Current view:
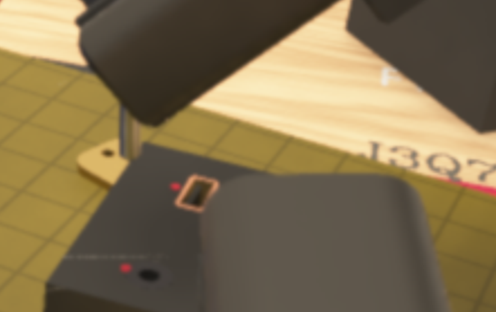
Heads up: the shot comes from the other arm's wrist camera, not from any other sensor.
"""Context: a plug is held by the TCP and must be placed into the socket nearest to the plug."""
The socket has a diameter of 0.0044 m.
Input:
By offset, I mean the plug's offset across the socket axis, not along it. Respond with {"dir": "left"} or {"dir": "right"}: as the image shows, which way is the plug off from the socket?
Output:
{"dir": "left"}
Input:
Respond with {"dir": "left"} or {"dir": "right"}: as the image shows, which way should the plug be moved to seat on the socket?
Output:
{"dir": "right"}
